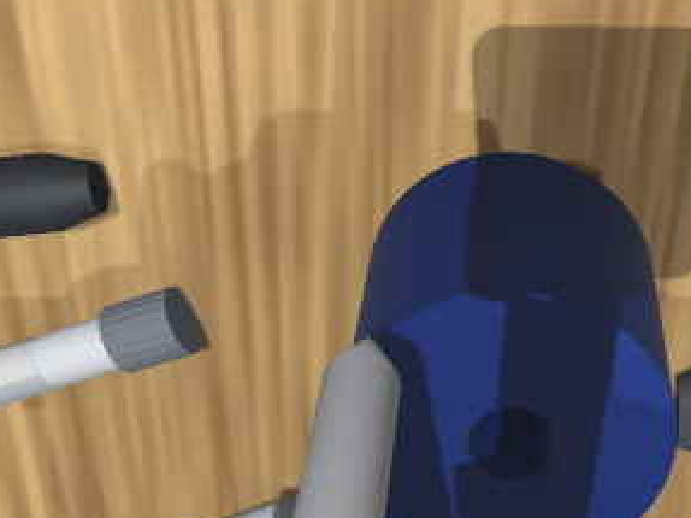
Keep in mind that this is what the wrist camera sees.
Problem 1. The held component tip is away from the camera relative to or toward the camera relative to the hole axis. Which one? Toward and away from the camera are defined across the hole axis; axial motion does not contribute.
toward
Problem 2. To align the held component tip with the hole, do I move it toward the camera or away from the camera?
away
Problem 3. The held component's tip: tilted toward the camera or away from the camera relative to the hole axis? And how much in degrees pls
0 degrees
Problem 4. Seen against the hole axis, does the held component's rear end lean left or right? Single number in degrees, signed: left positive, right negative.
0
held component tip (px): [368, 346]
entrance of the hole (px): [511, 444]
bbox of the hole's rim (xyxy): [467, 407, 556, 479]
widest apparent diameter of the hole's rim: 89 px
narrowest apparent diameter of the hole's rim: 72 px
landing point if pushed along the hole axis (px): [376, 300]
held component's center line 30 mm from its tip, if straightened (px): [340, 498]
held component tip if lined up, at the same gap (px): [511, 493]
